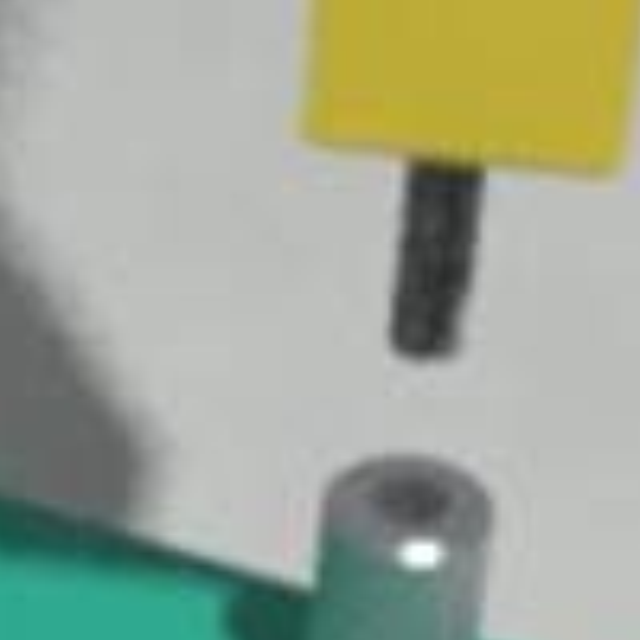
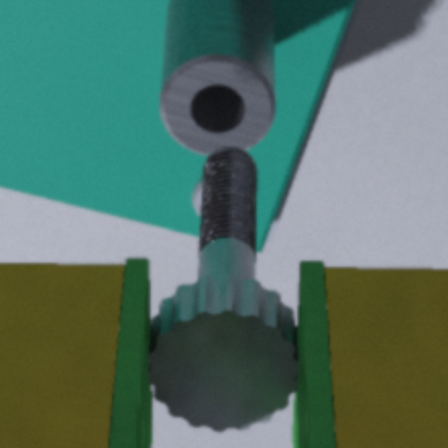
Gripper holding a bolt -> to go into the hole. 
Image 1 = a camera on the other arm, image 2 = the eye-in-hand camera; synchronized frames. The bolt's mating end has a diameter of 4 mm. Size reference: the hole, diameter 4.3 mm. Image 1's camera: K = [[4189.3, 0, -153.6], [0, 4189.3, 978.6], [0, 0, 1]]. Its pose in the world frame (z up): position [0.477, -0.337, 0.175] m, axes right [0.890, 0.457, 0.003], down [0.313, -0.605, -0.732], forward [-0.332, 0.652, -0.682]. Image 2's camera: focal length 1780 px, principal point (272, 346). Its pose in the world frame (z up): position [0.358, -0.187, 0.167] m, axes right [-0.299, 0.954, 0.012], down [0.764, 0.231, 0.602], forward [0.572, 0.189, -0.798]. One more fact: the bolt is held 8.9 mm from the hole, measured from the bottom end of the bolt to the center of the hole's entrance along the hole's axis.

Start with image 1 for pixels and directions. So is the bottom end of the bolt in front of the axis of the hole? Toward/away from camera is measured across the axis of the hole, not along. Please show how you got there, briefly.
Image 1: tip at (426, 344), hole at (409, 500)
Image 2: tip at (230, 168), hole at (217, 109)
Let g be the gap along the axis, d the offset away from image 1's camera, and s the offset to the right in image 1
s ≈ -0.1 mm
In image 1 it looks 7.8 mm out along the axis: 0.81 g + 0.59 d = 7.8
In image 2 it looks 1.0 mm across the axis (right is positive): 1.0 d + 0.05 s = 1.0
Solving: g = 8.9 mm, d = 1.0 mm
So: no
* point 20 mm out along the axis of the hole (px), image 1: (449, 162)
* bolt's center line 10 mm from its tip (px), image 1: (445, 172)
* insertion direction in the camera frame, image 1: [0.00, 0.73, 0.68]
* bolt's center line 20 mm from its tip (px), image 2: (224, 331)
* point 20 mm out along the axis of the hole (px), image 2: (214, 255)
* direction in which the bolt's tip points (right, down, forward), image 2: [0.00, -0.60, 0.80]
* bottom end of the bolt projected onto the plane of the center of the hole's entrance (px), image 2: (231, 107)
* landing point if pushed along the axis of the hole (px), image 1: (409, 488)
